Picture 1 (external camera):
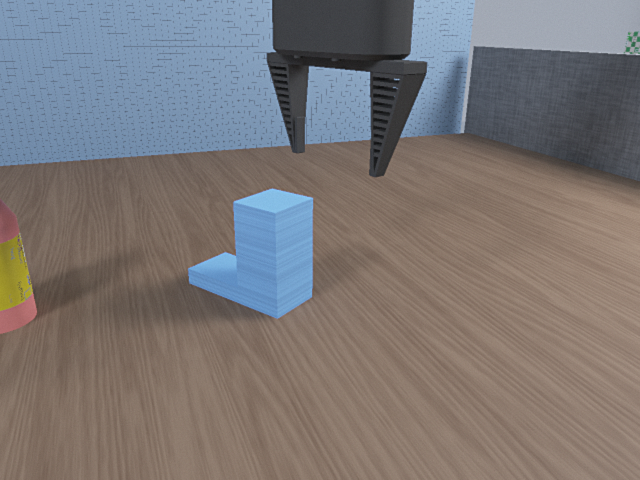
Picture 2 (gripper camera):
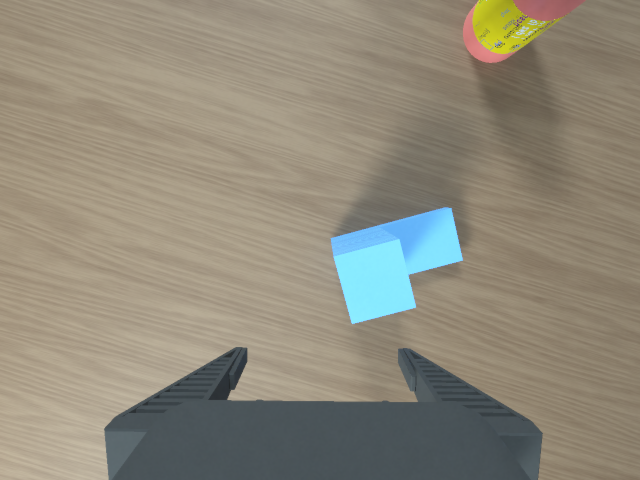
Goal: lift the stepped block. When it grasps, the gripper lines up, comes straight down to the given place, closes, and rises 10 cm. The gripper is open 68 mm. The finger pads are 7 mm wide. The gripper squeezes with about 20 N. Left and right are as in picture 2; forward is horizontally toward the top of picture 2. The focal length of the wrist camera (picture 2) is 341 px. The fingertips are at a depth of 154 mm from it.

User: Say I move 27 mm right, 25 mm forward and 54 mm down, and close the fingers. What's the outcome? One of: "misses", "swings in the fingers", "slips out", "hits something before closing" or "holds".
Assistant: holds

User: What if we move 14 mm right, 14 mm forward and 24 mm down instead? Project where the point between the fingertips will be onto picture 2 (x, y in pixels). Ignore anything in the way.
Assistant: (350, 307)

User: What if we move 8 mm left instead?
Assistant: (304, 354)

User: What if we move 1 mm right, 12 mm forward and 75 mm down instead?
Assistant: (324, 284)

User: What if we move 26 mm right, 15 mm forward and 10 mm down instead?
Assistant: (376, 315)

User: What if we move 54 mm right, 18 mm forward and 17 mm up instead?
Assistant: (457, 331)

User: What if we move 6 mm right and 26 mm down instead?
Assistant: (333, 331)

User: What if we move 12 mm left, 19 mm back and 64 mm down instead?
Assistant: (303, 335)

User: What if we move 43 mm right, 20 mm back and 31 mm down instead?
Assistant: (400, 363)
